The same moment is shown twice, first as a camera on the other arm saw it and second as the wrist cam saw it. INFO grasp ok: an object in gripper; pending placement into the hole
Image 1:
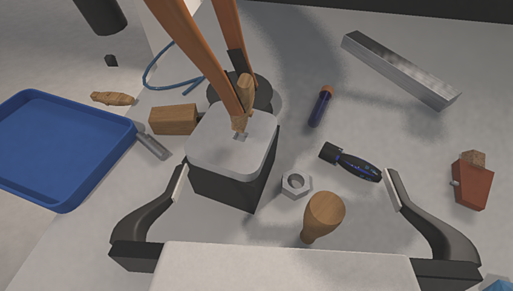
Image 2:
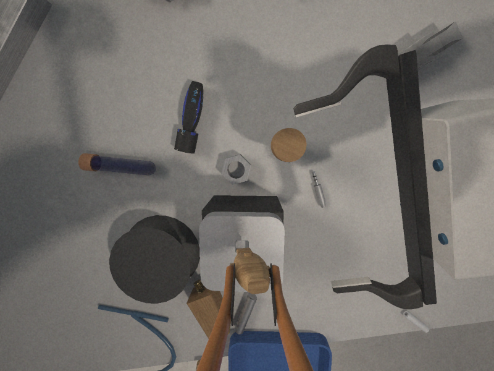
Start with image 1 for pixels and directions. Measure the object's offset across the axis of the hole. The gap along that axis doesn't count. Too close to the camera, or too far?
Too close.
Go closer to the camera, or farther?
Farther.
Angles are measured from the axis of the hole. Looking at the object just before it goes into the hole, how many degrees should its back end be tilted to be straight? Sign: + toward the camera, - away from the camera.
-14°
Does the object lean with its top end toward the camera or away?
toward
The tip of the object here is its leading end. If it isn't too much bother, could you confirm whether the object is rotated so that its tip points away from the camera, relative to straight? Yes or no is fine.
Yes
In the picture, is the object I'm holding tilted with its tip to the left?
Yes
